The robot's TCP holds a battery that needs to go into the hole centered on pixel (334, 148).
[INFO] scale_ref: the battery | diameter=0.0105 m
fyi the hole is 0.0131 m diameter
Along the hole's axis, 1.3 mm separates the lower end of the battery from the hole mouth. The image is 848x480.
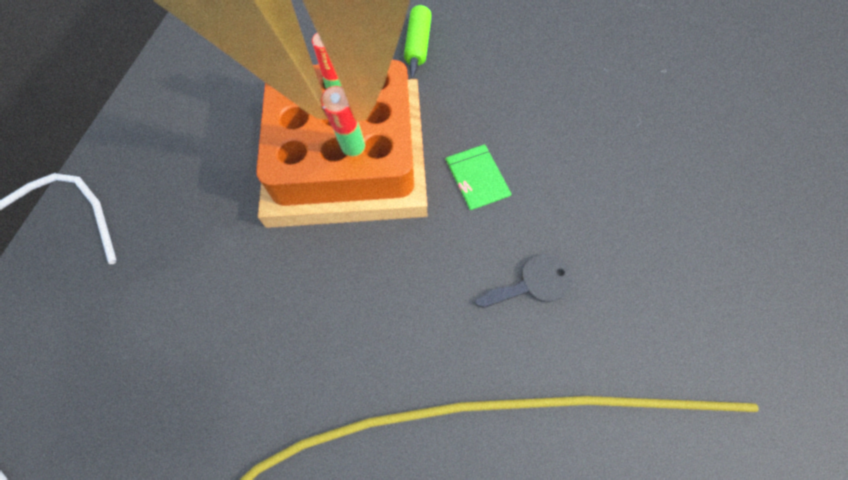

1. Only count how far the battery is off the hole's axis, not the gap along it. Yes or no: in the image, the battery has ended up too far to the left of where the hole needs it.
No

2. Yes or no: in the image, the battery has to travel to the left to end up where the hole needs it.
Yes

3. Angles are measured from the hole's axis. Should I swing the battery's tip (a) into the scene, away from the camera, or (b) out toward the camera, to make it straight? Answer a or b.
b
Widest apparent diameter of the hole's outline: 29 px
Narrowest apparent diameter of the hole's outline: 24 px
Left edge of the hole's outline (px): (320, 152)
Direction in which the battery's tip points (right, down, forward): [-0.02, 0.18, 0.98]
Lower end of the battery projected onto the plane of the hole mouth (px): (353, 147)
